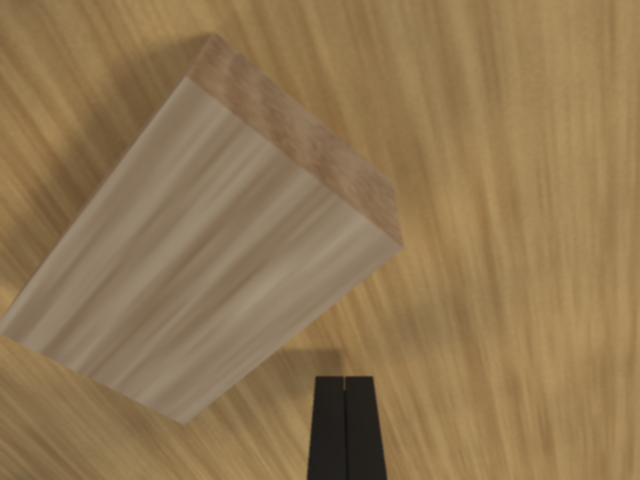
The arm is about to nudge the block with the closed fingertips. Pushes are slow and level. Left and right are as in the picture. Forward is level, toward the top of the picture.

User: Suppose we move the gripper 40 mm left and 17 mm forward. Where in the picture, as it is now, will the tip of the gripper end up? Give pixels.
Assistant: (174, 347)

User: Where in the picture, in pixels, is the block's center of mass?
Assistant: (197, 254)

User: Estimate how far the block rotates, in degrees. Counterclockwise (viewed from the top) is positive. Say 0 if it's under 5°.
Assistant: -25
